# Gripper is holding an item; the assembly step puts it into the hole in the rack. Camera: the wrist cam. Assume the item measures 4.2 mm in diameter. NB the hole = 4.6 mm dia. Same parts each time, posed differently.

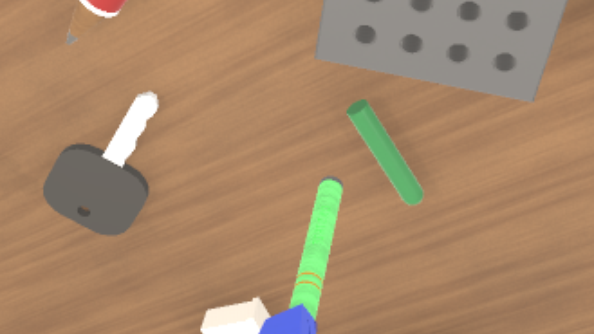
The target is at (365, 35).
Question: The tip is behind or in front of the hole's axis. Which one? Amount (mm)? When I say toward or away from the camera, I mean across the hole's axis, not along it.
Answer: 0.0 mm
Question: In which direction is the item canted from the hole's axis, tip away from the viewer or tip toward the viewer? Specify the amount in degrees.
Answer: 0°
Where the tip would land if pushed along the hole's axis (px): (365, 35)

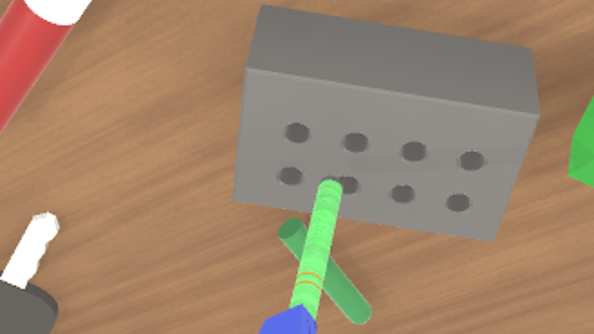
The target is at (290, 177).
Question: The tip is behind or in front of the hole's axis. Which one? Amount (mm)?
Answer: In front, 4.4 mm
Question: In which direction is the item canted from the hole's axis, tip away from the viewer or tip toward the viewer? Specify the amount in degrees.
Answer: Away, 4°
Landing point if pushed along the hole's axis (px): (333, 165)

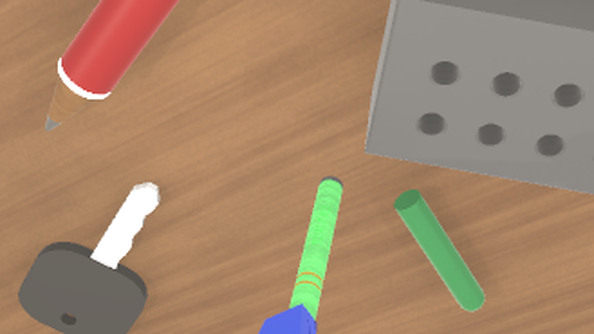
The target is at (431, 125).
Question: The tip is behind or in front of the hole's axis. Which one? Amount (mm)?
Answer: Behind, 10.8 mm
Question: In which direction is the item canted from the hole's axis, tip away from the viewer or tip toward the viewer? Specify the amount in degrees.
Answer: 0°
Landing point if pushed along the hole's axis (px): (334, 165)

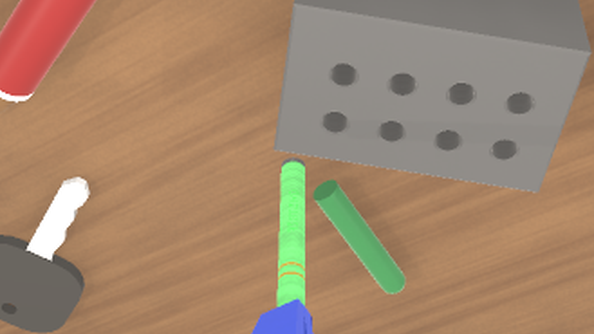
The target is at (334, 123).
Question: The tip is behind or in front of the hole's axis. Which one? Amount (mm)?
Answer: Behind, 2.5 mm
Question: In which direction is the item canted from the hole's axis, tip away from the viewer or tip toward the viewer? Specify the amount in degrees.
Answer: Toward, 2°
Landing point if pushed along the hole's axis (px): (299, 129)
